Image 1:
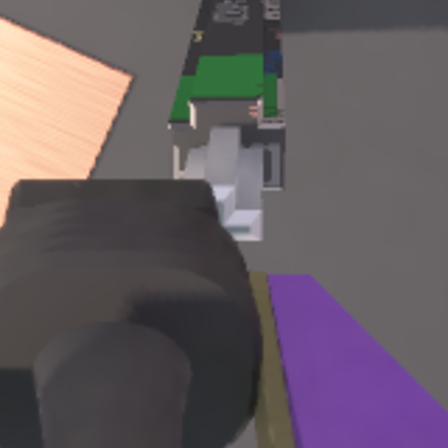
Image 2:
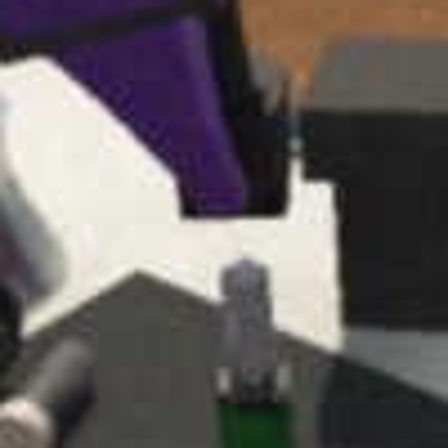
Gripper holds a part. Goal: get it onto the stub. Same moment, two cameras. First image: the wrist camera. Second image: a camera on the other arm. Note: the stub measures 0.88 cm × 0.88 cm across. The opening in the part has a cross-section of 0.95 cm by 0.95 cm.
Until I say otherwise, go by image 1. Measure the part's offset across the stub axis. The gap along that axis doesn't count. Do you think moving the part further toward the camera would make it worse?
No

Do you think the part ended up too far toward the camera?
No

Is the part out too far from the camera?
Yes

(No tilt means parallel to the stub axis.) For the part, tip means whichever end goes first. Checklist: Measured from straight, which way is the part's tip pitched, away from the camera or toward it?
The tip is pitched 2° away from the camera.

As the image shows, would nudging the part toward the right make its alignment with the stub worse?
No

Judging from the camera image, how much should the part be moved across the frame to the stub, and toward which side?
9.6 mm toward the right

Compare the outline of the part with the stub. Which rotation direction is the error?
Clockwise

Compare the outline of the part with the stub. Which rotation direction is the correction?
Counterclockwise

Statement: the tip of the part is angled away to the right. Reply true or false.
false

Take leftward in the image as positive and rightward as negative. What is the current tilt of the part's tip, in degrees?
7°

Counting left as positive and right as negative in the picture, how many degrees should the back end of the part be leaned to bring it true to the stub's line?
7°
